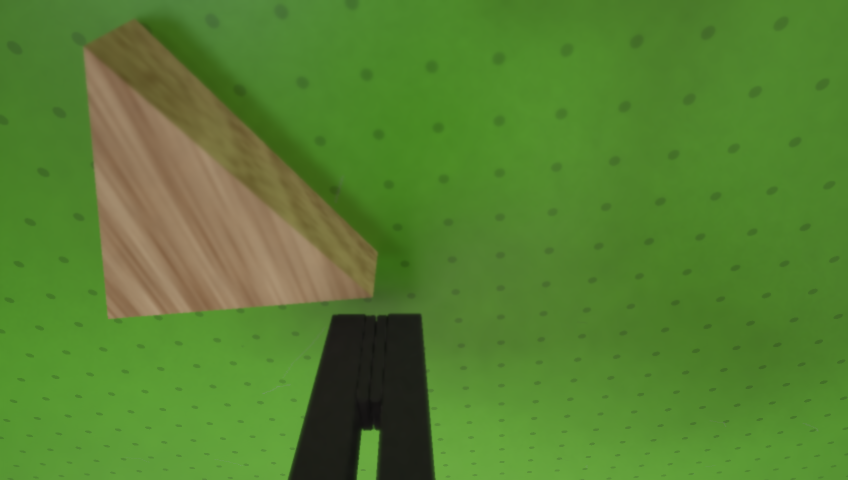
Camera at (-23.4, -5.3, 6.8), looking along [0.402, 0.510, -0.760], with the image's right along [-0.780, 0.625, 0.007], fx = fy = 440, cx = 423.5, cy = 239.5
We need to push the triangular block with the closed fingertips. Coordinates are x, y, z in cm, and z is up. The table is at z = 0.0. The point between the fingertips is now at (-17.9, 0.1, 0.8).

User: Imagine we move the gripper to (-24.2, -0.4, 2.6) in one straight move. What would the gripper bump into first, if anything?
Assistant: Nothing
